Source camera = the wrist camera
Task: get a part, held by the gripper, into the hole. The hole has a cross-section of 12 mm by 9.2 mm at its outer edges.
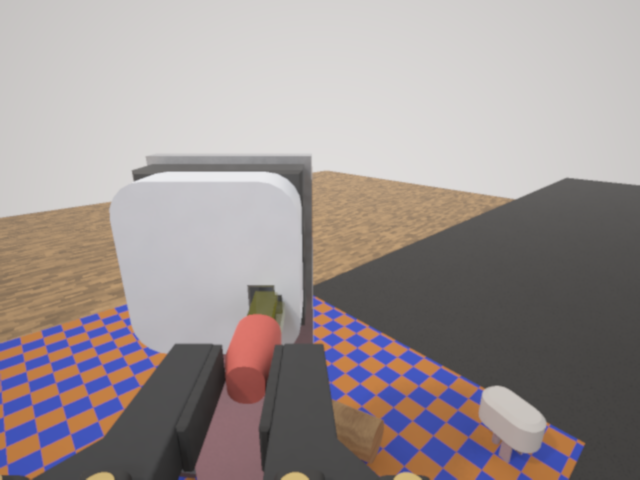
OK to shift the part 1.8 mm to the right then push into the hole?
No. That move goes the wrong way. Move the part 1.8 mm to the left. Then push it straight in.

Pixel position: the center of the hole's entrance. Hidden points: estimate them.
[262, 304]

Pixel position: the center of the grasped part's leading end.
[267, 308]

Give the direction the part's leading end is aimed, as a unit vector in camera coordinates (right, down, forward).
[0.00, -0.33, 0.94]

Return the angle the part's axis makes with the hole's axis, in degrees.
0°

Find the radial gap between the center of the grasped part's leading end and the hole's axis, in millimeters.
1.8 mm
